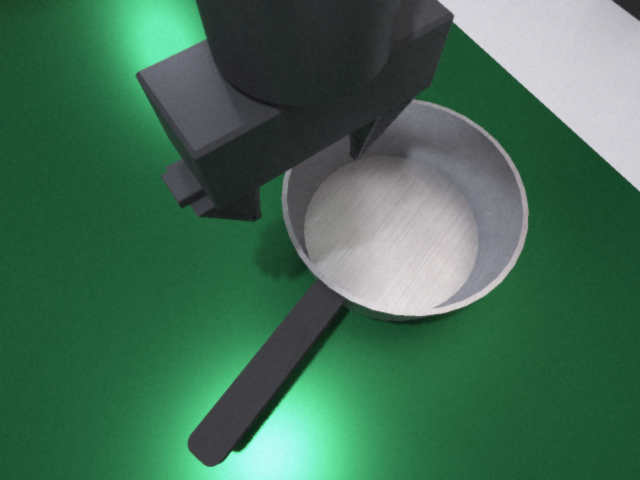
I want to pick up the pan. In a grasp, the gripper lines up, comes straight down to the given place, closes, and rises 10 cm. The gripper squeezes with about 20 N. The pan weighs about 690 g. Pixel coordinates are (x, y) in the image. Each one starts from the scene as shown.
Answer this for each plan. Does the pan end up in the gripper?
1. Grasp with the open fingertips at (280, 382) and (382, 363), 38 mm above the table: No
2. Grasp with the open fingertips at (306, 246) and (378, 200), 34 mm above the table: No
